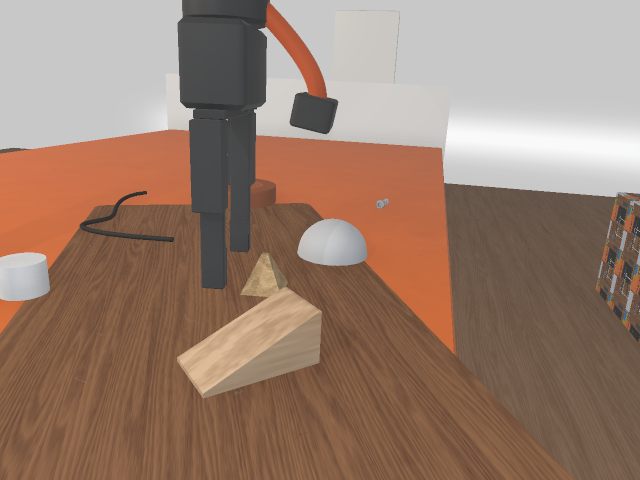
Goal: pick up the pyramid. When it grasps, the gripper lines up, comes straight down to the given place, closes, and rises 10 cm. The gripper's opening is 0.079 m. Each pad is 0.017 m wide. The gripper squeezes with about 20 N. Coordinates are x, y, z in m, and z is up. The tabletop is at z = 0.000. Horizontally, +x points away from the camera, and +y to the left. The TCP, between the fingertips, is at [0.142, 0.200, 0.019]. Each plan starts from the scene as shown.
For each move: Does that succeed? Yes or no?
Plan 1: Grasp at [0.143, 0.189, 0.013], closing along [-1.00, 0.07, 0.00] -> No
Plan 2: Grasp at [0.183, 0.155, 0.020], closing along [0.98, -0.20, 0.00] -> No
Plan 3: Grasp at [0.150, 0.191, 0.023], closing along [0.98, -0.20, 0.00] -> No
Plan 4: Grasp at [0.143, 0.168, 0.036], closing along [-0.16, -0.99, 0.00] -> No
